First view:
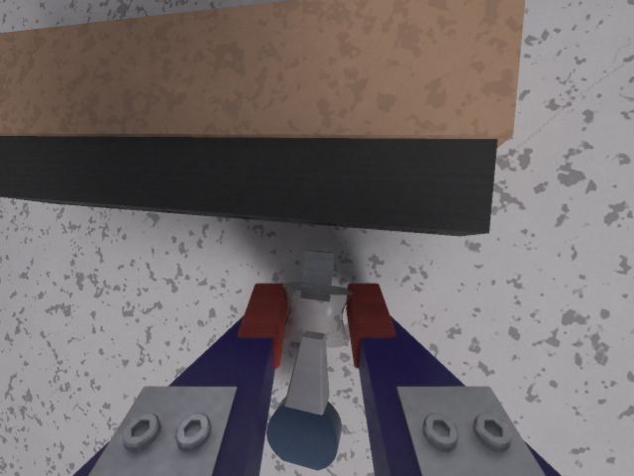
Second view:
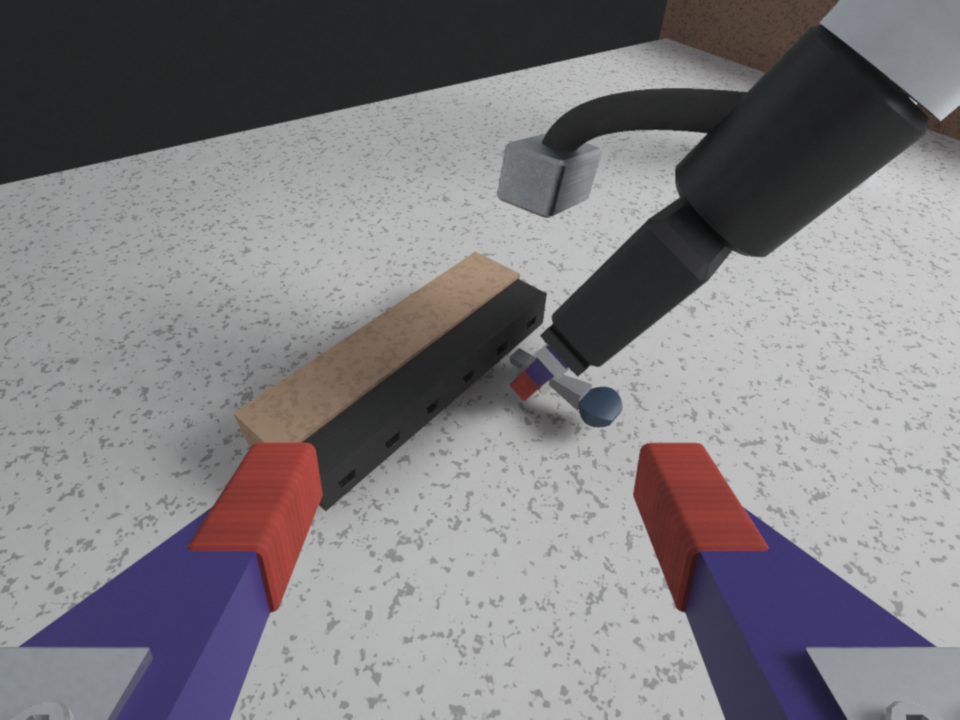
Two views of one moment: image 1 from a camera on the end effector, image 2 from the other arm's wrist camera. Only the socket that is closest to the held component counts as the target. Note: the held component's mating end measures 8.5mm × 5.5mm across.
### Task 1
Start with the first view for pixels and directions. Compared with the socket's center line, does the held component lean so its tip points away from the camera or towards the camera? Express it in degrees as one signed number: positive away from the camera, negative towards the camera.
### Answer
0.4
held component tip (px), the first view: (321, 251)
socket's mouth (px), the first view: (324, 224)
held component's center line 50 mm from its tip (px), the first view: (305, 423)
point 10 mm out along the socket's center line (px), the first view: (321, 258)
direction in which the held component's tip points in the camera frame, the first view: [0.09, -1.00, 0.01]
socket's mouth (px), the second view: (501, 348)
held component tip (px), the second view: (514, 355)
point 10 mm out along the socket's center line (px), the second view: (517, 357)
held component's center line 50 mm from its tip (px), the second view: (597, 404)
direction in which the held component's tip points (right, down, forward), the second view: [-0.76, -0.46, 0.45]
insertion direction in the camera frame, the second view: [-0.76, -0.47, 0.45]
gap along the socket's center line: 8.1 mm
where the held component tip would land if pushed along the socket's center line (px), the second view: (501, 348)
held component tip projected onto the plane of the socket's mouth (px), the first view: (324, 224)
